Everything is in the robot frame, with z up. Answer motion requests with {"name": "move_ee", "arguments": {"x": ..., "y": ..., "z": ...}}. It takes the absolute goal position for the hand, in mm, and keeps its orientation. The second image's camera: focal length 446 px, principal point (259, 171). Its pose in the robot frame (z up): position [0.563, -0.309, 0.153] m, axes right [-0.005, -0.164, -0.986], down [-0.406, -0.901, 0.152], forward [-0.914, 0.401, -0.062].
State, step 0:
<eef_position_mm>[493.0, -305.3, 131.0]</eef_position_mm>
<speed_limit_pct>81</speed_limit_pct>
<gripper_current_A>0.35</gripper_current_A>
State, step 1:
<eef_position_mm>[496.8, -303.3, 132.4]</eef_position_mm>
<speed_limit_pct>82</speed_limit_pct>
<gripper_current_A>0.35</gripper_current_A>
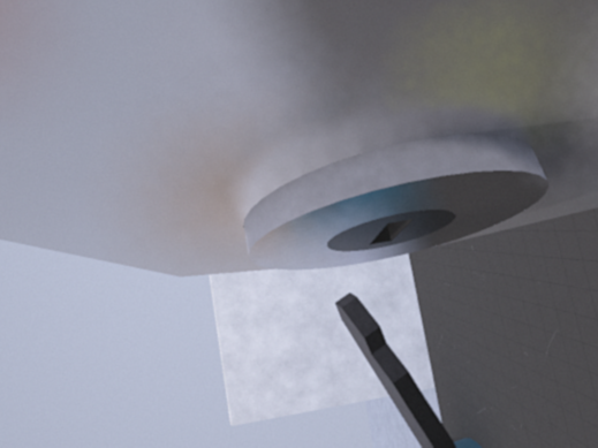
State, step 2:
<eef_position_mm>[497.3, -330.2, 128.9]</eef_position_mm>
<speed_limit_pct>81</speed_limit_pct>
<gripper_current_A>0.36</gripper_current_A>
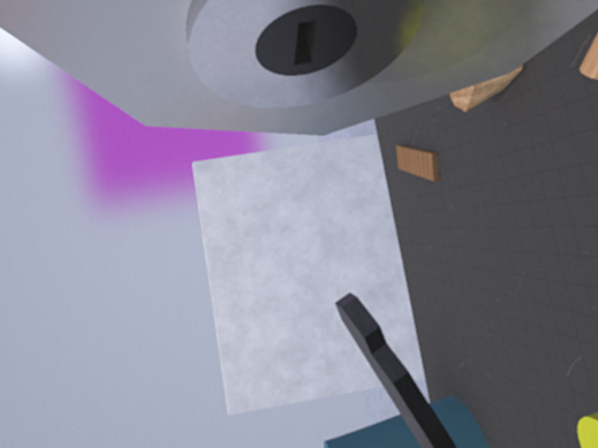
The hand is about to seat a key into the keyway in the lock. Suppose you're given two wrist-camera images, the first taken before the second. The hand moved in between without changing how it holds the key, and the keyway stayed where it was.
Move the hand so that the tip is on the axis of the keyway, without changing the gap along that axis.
{"name": "move_ee", "arguments": {"x": 499.4, "y": -330.2, "z": 126.6}}
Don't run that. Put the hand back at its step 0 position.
{"name": "move_ee", "arguments": {"x": 493.0, "y": -305.3, "z": 131.0}}
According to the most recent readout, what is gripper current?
0.36 A
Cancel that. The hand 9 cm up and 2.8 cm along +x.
{"name": "move_ee", "arguments": {"x": 525.3, "y": -330.2, "z": 218.9}}
